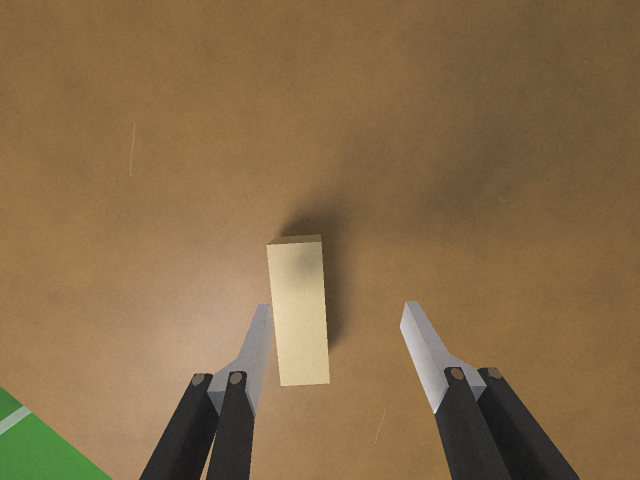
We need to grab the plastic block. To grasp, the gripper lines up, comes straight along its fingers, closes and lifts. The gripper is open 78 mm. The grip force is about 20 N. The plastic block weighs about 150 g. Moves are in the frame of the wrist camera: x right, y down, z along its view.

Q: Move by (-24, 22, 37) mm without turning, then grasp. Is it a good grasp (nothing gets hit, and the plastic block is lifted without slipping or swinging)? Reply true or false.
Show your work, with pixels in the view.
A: Open fingertips: (250, 330) and (353, 328)
Their height above the table: 36 mm
Way in: clear.
The fingers overlap it by 4 mm from their tips.
Width at the pads: 38 mm
Once gripped, the pads press on it about 5° from head-on.
Weight: about 150 g
Center of mass: (301, 306)
The pads can hold that.
Answer: true

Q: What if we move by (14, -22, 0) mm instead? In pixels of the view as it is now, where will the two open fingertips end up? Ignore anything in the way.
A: (294, 279) and (425, 277)

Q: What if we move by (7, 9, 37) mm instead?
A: (291, 312) and (393, 310)
